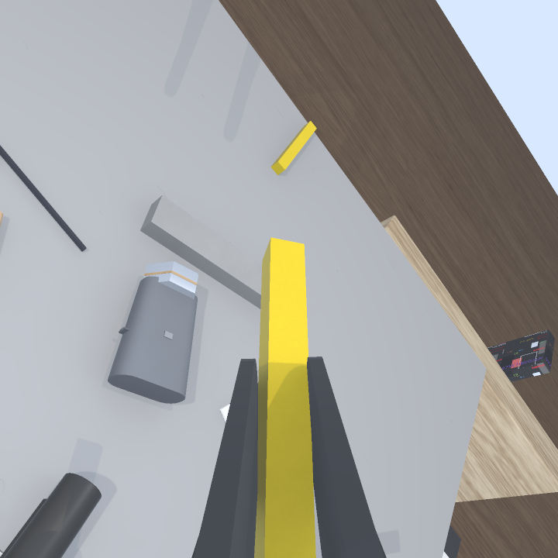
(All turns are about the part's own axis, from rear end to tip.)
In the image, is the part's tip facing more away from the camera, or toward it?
away

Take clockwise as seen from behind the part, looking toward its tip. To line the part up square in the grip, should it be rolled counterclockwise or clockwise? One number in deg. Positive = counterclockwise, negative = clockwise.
17

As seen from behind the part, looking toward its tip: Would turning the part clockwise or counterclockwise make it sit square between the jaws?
counterclockwise

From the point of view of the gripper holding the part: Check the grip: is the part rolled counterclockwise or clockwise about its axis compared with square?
clockwise

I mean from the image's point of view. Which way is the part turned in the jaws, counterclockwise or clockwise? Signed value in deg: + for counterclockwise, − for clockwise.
-17
